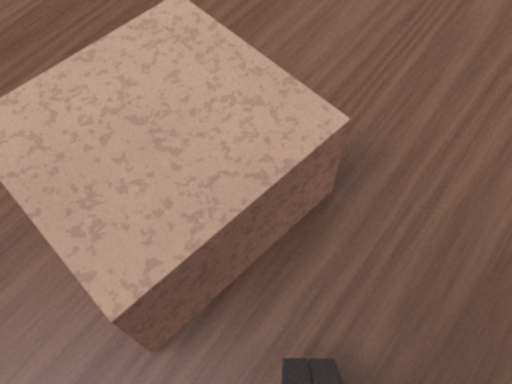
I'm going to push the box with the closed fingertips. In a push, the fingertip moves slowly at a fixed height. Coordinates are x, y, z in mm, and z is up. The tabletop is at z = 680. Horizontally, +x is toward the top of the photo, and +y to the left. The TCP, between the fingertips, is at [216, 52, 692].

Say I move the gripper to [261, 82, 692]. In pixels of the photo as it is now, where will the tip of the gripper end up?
[197, 214]

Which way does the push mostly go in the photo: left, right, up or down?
up

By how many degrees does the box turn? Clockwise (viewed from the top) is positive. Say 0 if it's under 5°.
0

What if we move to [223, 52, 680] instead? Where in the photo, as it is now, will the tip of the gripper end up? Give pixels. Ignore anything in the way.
[303, 358]

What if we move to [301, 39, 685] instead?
[330, 117]

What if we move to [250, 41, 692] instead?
[341, 249]
